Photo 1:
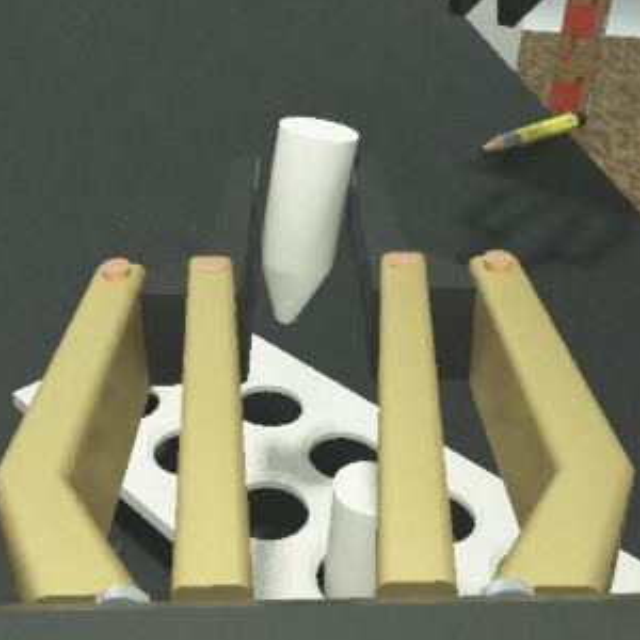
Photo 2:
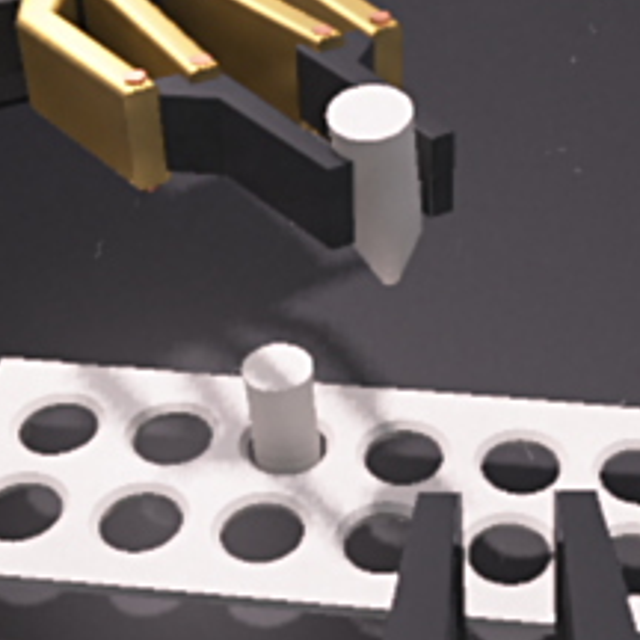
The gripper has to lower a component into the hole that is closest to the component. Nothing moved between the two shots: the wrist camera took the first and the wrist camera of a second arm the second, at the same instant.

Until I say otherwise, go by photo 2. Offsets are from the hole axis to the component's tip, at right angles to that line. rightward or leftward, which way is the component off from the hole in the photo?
leftward
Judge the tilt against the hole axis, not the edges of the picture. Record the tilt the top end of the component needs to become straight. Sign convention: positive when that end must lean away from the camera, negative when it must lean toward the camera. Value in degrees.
7°
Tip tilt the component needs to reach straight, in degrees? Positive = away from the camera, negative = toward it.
-7°
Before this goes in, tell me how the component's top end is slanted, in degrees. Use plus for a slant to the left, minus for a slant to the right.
+3°
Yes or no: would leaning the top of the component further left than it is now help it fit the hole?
no
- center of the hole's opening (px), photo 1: (269, 503)
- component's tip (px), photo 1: (284, 318)
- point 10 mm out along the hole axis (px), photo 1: (271, 470)
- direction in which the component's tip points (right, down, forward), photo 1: [-0.17, 0.93, 0.32]
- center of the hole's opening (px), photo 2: (403, 451)
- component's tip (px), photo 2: (390, 277)
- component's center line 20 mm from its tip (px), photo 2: (381, 205)
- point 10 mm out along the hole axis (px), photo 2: (401, 421)
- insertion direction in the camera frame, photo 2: [-0.01, 0.67, 0.74]
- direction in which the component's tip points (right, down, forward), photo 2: [0.03, 0.58, 0.81]
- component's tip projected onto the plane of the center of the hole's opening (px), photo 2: (399, 452)
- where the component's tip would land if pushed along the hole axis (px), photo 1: (272, 505)
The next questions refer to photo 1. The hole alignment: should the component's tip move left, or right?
left
